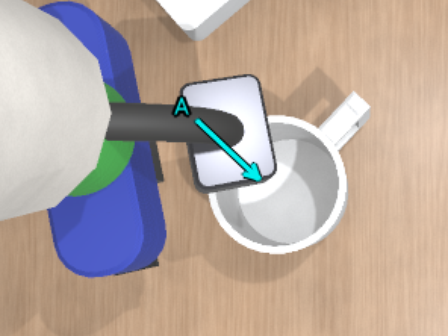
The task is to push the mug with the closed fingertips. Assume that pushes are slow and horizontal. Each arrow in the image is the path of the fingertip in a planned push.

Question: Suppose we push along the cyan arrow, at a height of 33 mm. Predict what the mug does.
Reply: It slides, and turns counterclockwise by about 40° (seen from above).
